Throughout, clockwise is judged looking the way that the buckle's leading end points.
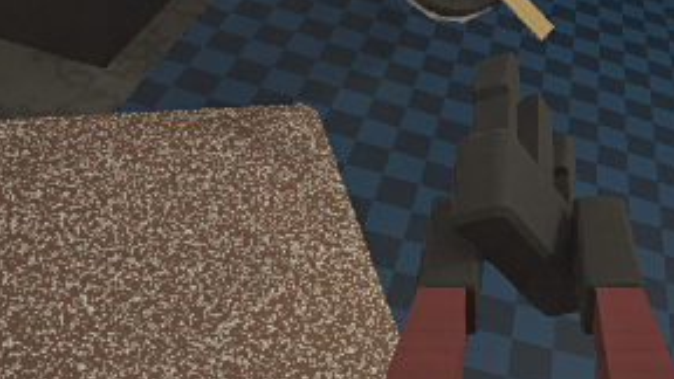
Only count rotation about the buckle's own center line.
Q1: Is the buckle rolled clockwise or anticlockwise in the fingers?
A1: Anticlockwise
